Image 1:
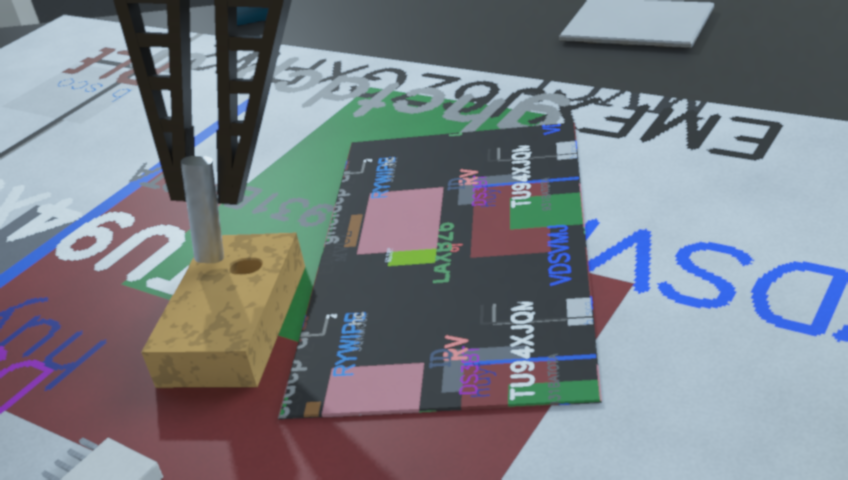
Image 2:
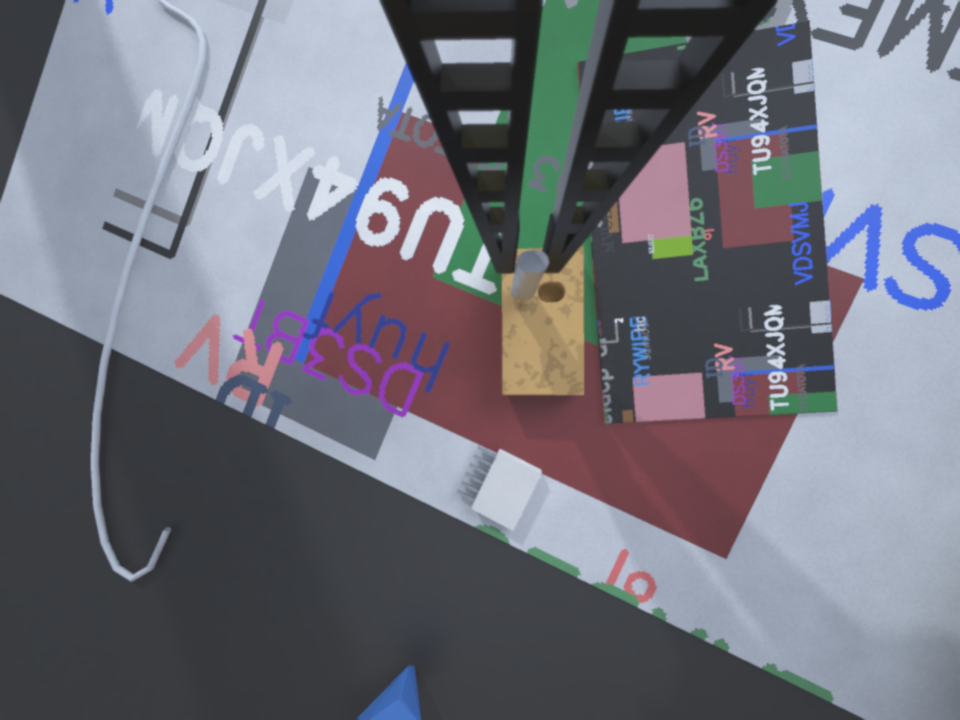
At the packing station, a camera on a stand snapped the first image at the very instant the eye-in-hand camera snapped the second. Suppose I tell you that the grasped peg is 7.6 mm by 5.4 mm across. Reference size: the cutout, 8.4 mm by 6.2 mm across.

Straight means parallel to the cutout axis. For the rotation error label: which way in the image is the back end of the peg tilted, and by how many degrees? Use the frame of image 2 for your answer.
Right, 6.8°

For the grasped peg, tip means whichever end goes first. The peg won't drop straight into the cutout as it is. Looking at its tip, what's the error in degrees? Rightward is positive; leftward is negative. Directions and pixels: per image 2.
-6.8°

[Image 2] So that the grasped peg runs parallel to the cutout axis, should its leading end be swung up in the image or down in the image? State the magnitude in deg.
6.5 deg up

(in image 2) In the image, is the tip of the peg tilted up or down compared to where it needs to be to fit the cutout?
down
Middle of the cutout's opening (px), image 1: (245, 266)
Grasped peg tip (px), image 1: (209, 257)
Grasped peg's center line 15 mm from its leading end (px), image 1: (202, 204)
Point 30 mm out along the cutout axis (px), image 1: (214, 164)
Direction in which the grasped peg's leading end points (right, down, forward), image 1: [0.01, 0.87, 0.49]
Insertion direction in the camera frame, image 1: [0.14, 0.82, 0.56]
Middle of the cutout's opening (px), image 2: (551, 292)
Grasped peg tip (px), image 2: (522, 291)
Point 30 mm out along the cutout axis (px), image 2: (557, 272)
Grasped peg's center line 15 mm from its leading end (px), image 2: (527, 276)
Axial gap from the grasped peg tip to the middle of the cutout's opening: 2.8 mm
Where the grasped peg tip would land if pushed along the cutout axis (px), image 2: (522, 293)
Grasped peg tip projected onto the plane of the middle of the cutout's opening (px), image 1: (212, 266)

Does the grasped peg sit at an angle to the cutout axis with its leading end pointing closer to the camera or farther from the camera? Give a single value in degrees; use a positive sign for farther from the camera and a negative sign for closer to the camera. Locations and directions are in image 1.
-2.6

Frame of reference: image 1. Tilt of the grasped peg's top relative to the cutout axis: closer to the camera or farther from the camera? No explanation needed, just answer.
Farther

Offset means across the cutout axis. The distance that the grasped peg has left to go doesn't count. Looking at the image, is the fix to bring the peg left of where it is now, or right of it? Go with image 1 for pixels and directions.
The fix is to bring it right.

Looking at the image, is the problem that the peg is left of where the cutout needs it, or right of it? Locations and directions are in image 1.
It's left of it.
